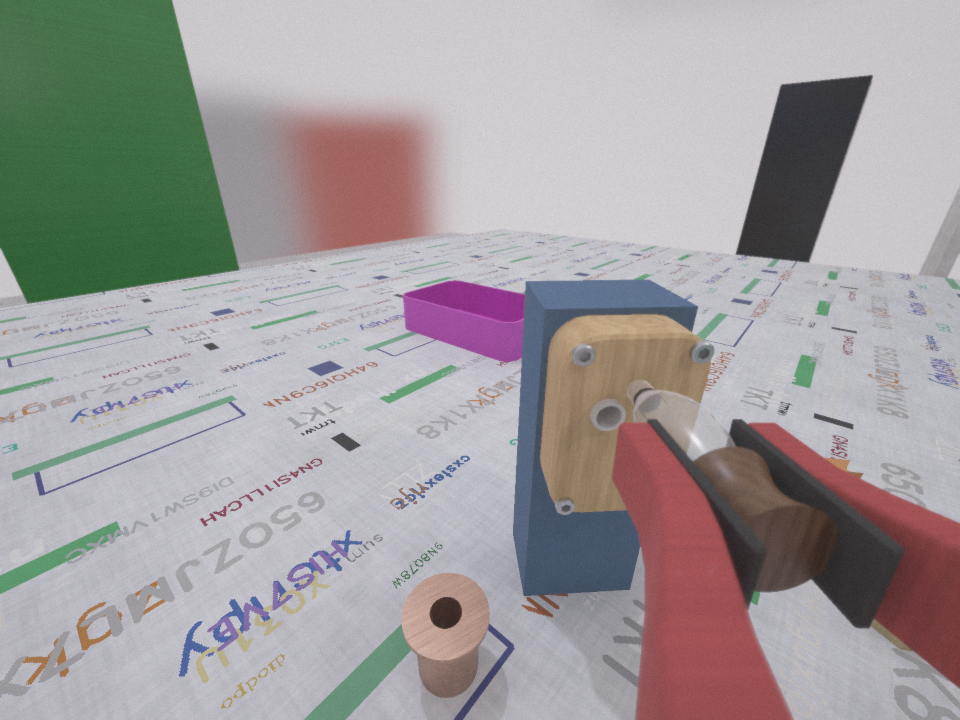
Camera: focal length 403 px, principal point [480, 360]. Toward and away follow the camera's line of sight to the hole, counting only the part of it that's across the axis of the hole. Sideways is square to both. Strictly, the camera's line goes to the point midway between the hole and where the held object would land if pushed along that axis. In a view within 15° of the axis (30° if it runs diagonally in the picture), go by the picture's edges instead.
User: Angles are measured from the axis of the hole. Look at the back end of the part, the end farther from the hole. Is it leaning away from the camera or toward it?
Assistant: Toward it

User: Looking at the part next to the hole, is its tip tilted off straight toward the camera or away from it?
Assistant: Its tip is tilted off away from the camera.

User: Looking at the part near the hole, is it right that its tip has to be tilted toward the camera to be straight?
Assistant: Yes

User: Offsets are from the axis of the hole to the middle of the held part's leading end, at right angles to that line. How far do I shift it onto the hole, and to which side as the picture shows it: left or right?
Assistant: 12 mm to the left

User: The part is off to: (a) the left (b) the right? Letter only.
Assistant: b

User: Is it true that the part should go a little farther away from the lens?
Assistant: Yes
